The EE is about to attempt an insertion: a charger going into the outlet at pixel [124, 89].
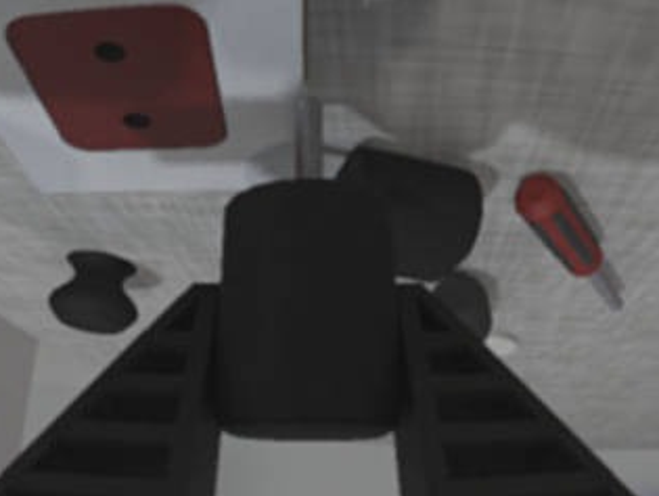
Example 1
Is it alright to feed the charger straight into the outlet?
No. Tilt the charger's rear end 3° toward the viewer, pivoting on its tip. Shift the charger 31.6 mm to the left and 7.7 mm toward the viewer. Then slide it straight in.
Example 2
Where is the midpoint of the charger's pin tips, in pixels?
(309, 131)
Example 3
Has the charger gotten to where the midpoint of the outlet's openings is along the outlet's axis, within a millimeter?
yes
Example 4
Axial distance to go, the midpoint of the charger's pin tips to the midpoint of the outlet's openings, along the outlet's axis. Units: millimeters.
0.8 mm
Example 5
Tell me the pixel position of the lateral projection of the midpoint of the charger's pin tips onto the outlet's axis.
(123, 93)
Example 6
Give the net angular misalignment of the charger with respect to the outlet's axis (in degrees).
3
